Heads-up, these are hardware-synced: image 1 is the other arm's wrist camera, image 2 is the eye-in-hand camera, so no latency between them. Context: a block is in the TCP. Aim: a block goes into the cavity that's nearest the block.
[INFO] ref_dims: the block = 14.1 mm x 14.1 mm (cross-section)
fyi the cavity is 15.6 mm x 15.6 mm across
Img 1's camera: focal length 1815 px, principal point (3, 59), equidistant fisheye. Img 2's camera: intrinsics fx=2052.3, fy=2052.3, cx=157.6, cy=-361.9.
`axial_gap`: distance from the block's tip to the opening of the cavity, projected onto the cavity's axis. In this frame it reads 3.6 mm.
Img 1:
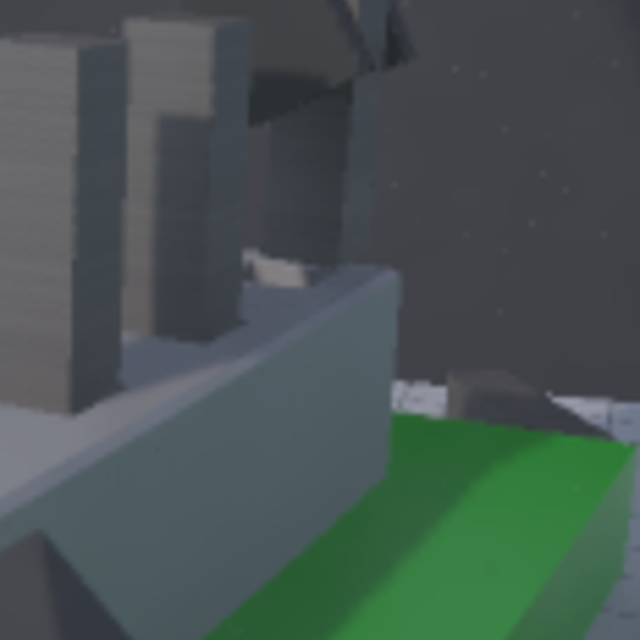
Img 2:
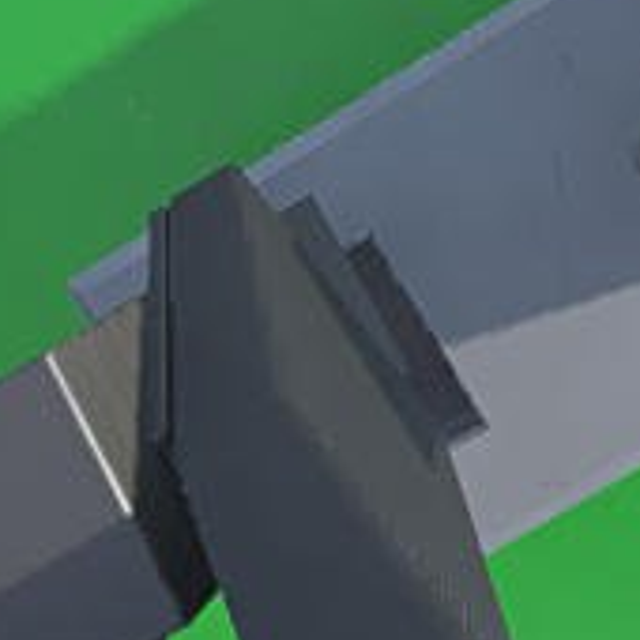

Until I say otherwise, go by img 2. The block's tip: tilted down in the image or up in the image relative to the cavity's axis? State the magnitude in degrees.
down, 1°

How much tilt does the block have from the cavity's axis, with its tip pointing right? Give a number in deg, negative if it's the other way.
+2

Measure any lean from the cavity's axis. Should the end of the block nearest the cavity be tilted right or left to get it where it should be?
left

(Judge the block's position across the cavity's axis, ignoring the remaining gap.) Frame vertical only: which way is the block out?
Toward the top
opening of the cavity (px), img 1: (279, 273)
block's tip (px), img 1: (313, 256)
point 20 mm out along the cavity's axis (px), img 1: (284, 157)
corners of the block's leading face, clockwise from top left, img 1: (259, 256), (291, 243), (367, 255), (337, 269)
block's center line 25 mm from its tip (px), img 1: (326, 110)
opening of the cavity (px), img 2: (338, 382)
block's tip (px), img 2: (281, 324)
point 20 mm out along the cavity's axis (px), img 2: (280, 458)
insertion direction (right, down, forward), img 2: [0.28, 0.09, 0.96]
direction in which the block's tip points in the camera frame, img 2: [0.31, 0.11, 0.95]
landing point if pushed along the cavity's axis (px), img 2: (291, 313)
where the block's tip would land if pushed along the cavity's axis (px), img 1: (312, 277)

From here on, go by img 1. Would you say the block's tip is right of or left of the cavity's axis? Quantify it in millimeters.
right, 5.7 mm
